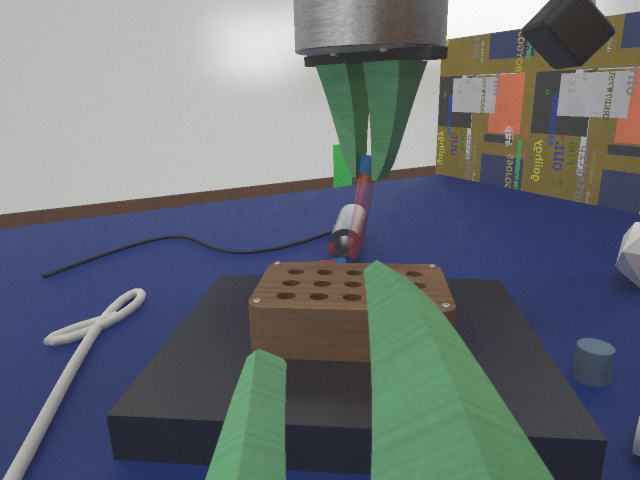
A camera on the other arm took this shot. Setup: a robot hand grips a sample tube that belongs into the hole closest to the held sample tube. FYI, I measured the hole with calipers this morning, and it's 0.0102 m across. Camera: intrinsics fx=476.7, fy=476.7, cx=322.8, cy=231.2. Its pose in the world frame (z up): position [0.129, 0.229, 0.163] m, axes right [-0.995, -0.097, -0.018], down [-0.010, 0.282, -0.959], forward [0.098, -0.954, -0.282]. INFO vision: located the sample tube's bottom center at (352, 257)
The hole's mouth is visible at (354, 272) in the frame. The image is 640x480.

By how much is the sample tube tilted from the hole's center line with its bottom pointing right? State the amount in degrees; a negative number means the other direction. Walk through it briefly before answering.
Bottom at (352, 257)
50 mm back along its center line: (367, 177)
If it were straight, that would be at (352, 176)
The difference has a component of 14.9 px right
At about 1.71 px/mm, that's 14.9 / 1.71 = 8.7 mm
Its upper end leans asin(8.7 / 50) = 10° that way, so its bottom points left
So: -10
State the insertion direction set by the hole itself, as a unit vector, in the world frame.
[0.00, 0.00, -1.00]
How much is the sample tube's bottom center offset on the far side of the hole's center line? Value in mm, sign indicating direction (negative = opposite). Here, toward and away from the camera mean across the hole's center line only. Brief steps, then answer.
Bottom at (352, 257), hole at (354, 272)
Gap along the axis ≈ 9.9 mm
Pushed straight in, it lands at (352, 272)
Its miss has a component of 0.5 px closer to the camera
Scale that way ≈ 0.59 px/mm
Offset = 0.5 / 0.59 = 0.8 mm
So: -0.8
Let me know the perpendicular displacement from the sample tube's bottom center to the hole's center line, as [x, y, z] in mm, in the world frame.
[-1.1, -1.0, 0.0]
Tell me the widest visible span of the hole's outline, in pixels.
16
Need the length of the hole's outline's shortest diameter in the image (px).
6
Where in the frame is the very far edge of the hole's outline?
(354, 269)
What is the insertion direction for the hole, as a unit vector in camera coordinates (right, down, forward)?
[0.02, 0.96, 0.28]
